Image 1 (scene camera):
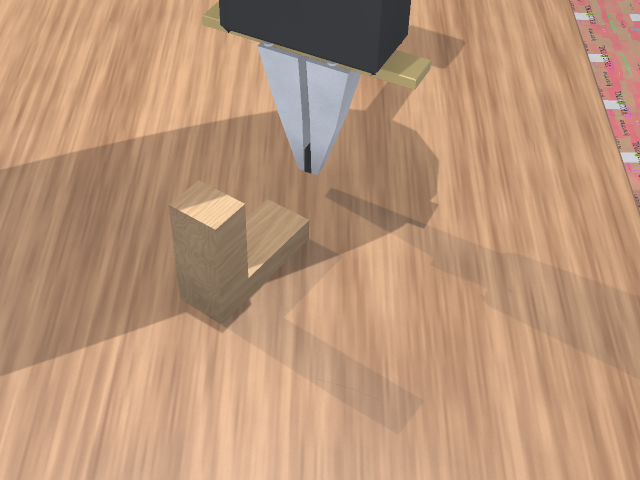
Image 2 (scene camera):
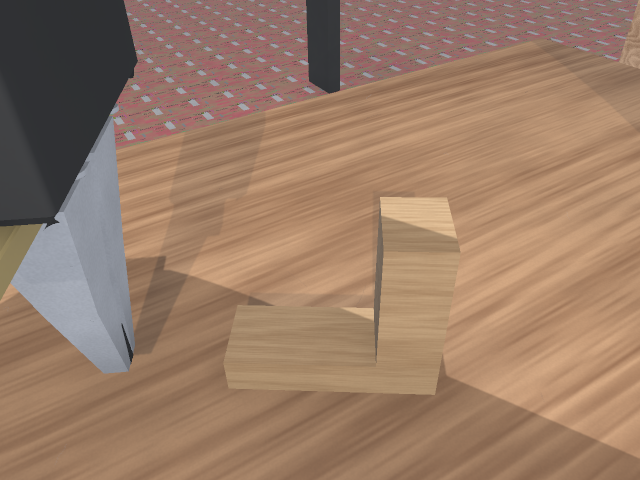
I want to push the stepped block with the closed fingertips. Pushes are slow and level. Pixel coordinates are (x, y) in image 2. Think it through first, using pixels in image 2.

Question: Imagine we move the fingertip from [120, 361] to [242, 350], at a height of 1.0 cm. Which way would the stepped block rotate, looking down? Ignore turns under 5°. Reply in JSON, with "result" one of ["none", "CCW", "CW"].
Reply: Center of mass: [369, 317]
Looking along the push, its line passes 0.1 cm left of the center of mass.
That leaves almost no lever to turn it.
Answer: {"result": "none"}
